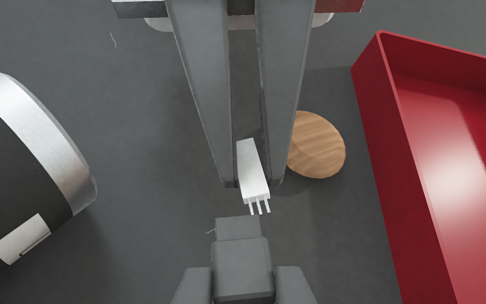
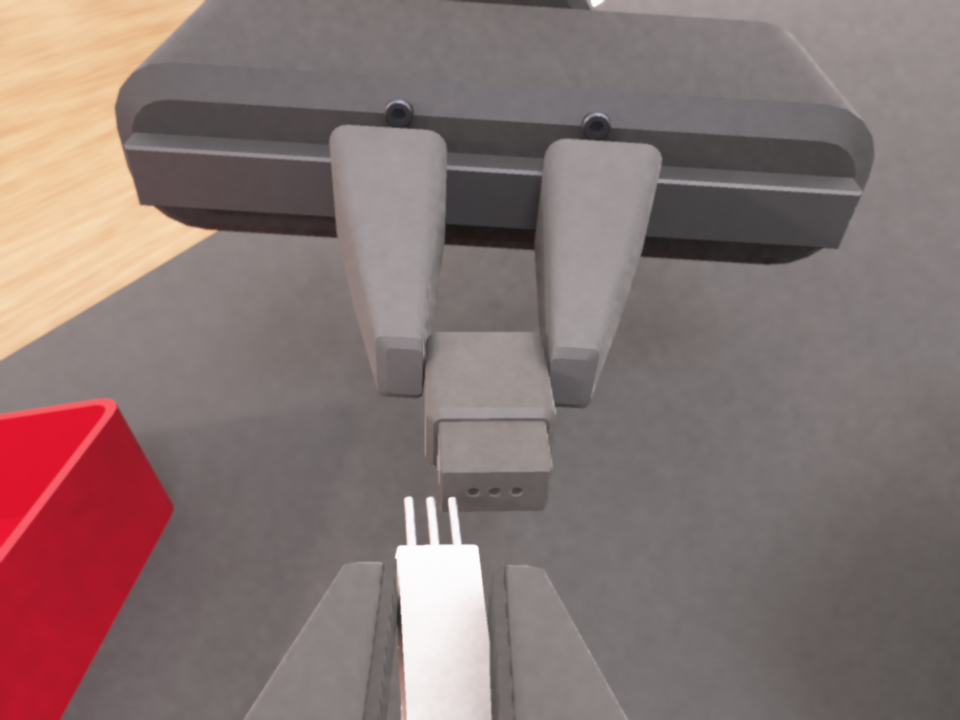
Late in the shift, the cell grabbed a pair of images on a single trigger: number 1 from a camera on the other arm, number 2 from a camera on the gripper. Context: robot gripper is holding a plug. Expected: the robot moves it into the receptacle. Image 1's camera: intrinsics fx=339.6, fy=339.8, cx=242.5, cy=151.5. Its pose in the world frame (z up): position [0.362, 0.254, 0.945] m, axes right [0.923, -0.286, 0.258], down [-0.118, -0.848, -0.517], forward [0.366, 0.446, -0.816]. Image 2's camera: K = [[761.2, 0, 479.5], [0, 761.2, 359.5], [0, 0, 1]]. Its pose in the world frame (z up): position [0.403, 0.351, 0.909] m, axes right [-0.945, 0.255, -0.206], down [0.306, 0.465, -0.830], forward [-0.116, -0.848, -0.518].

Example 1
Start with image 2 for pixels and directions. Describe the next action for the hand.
Swing the plug's tail end 3° left and 7° to the near side, pivoting on its tip. Turn it 8° counterclockwise, as seen from its tail end. Shift the plug 7.5 mm right and 1.1 mm to the far side. Then guide it straight in.
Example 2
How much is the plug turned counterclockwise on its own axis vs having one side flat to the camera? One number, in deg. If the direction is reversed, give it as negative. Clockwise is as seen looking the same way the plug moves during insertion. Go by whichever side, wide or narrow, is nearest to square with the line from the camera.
-12
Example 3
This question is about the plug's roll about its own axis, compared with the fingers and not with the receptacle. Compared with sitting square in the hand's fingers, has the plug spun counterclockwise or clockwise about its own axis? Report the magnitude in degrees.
Clockwise, 9°
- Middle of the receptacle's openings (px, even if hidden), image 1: x=236, y=222
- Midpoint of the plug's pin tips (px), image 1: x=261, y=215
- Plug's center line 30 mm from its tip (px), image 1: x=244, y=150
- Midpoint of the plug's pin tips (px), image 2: x=430, y=499
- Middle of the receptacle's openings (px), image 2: x=495, y=492
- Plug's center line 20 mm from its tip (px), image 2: x=446, y=676
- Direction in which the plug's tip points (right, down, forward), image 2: [-0.12, -0.74, 0.66]
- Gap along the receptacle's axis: 1.4 mm
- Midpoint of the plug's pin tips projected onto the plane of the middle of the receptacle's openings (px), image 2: x=430, y=490
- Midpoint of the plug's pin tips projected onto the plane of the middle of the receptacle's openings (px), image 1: x=261, y=219
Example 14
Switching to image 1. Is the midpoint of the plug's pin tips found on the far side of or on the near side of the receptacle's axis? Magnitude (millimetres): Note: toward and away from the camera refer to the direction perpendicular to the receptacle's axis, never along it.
0.0 mm
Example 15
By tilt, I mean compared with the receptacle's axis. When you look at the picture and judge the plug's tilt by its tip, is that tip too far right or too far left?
The tip is too far right.
